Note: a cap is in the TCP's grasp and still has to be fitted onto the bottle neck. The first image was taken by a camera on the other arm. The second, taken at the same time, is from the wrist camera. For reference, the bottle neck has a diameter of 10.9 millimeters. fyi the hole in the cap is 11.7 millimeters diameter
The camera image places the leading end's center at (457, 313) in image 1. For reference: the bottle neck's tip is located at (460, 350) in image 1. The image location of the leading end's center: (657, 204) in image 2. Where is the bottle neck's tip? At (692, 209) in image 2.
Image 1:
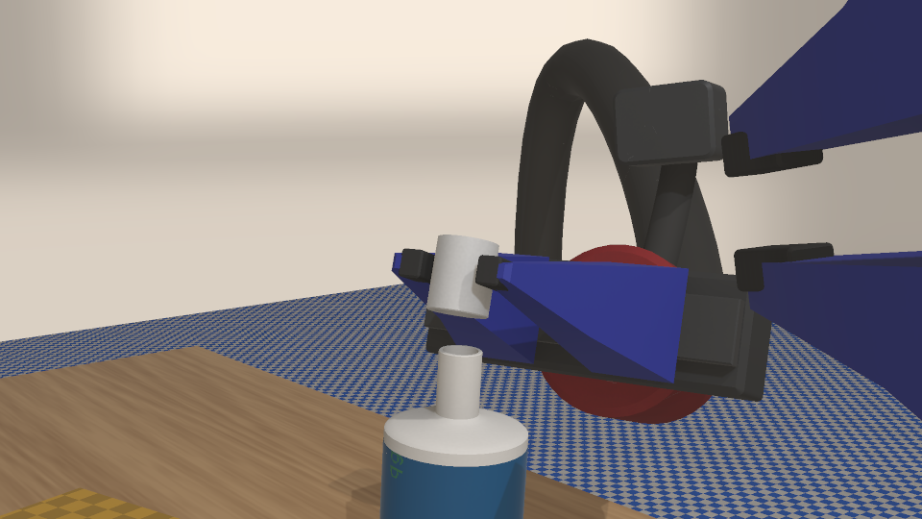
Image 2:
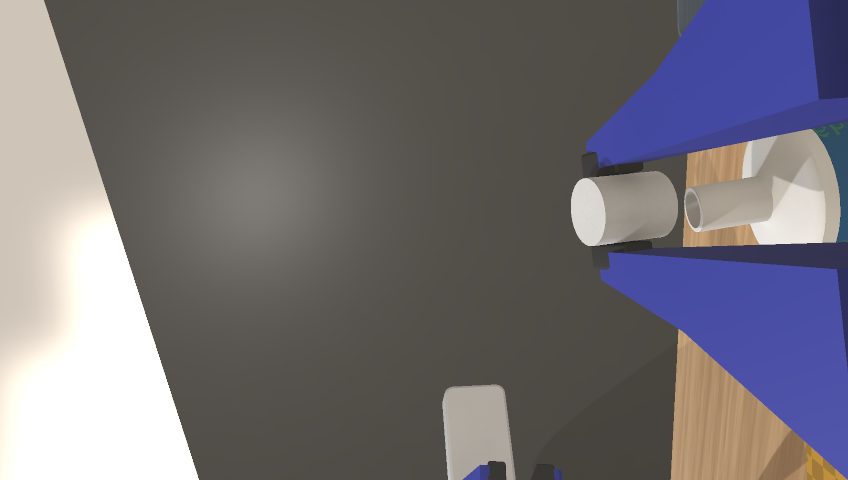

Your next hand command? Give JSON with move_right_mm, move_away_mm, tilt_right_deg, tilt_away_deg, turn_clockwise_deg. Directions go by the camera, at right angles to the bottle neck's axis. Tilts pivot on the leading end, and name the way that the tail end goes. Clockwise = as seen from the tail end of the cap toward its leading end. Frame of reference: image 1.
{"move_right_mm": 1.4, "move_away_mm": -3.1, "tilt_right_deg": -6, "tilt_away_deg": -17, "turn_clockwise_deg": 0}

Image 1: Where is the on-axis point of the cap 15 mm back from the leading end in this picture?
(466, 254)

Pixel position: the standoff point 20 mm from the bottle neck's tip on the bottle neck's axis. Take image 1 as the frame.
(465, 271)

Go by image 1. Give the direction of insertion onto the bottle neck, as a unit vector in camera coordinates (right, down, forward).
[-0.05, 0.99, 0.16]

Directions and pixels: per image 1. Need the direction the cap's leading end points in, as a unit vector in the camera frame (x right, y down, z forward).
[-0.16, 0.98, -0.13]

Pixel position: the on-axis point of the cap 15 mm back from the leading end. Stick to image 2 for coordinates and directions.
(600, 210)

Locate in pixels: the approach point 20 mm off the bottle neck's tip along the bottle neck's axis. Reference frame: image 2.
(608, 223)

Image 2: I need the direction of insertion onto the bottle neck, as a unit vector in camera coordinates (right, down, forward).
[0.99, -0.16, -0.06]

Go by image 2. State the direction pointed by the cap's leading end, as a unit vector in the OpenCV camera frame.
[0.96, -0.11, 0.24]

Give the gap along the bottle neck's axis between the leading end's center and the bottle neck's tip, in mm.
8.5 mm

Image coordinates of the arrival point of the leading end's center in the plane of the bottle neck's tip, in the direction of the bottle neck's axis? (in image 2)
(694, 198)

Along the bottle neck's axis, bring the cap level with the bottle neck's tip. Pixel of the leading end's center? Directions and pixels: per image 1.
(455, 346)

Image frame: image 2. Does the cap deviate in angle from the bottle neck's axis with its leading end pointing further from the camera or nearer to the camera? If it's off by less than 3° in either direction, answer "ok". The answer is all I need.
Further
